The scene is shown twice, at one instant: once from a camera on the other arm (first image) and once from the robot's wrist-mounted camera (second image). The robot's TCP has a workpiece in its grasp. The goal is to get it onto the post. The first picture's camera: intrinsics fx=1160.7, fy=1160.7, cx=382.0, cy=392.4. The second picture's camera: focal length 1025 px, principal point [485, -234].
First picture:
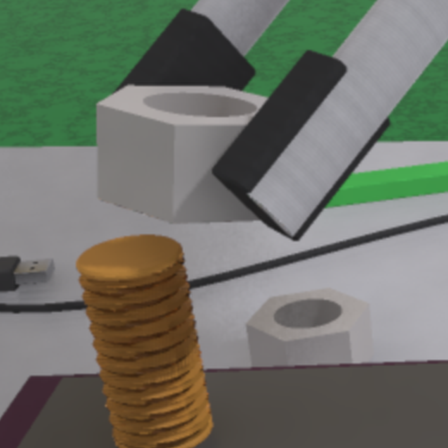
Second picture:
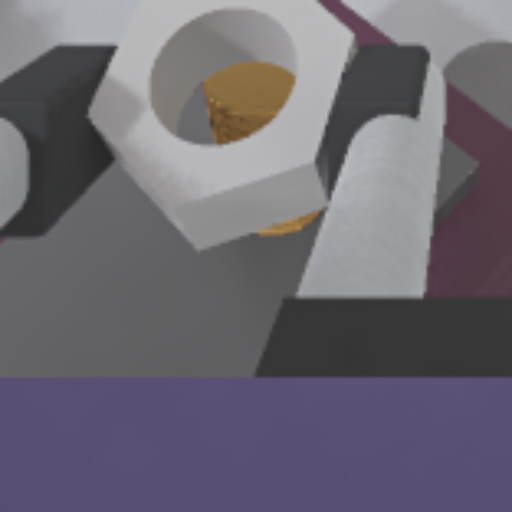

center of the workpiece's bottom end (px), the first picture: [197, 196]
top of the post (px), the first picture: [128, 253]
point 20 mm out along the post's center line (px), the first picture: [107, 145]
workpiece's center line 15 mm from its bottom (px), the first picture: [200, 115]
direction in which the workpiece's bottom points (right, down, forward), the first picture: [-0.09, 0.90, 0.42]
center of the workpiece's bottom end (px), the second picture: [245, 124]
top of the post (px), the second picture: [261, 62]
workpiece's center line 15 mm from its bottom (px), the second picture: [226, 79]
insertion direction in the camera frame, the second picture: [-0.04, 0.79, 0.61]
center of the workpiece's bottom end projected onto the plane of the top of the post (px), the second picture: [249, 147]
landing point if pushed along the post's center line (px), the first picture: [203, 228]
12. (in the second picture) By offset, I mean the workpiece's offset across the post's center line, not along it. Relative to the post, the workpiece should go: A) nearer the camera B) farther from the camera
B
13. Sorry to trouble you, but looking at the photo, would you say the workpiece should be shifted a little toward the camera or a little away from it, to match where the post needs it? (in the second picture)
away
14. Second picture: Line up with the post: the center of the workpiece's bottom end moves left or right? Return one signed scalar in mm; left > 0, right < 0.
-3.9
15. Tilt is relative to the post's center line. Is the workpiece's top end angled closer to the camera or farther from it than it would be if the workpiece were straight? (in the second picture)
It's angled closer to the camera.
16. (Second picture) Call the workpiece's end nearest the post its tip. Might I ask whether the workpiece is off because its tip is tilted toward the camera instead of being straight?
No
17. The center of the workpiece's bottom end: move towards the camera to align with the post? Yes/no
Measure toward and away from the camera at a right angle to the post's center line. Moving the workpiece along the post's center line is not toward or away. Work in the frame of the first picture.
yes
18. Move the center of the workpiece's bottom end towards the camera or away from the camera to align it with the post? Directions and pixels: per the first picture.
towards
